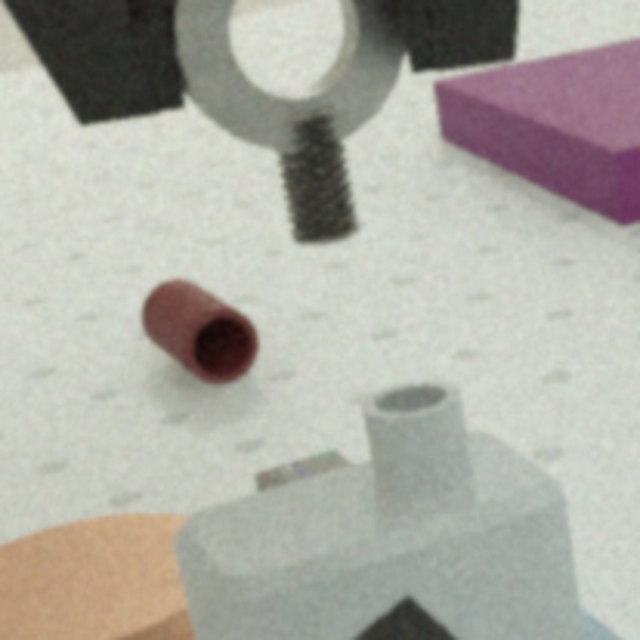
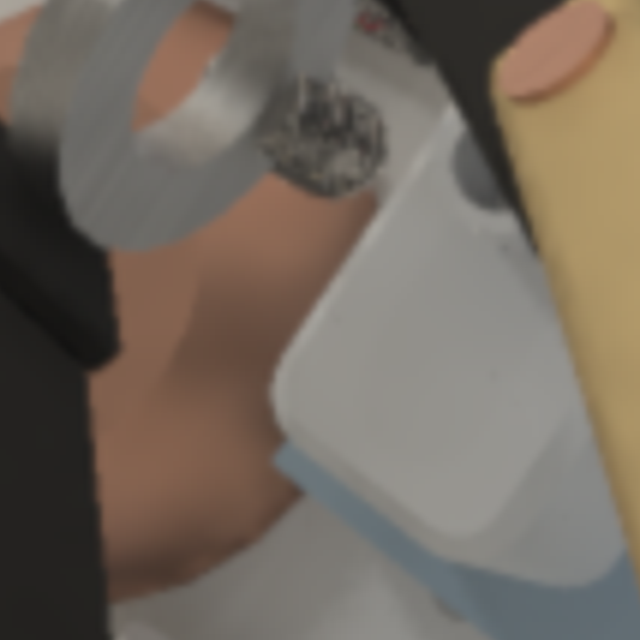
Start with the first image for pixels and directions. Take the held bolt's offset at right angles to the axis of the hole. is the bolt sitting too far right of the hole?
no

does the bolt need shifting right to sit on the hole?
yes
